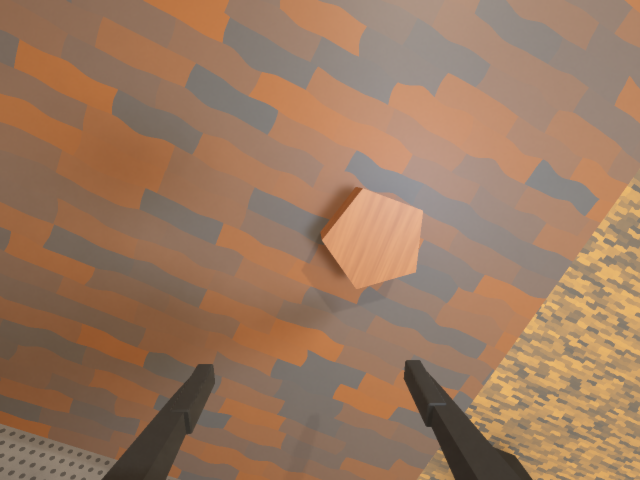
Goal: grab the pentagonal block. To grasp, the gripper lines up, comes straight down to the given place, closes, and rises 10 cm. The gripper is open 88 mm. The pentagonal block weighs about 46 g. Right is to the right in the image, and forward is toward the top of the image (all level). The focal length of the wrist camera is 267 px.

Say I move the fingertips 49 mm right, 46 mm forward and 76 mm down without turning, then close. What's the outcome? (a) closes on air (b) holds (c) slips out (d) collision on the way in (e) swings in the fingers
b

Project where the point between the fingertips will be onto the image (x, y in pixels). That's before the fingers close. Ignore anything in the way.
(378, 237)

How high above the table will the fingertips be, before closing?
9 mm

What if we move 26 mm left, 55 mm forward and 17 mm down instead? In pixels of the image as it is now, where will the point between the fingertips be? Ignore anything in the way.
(254, 248)
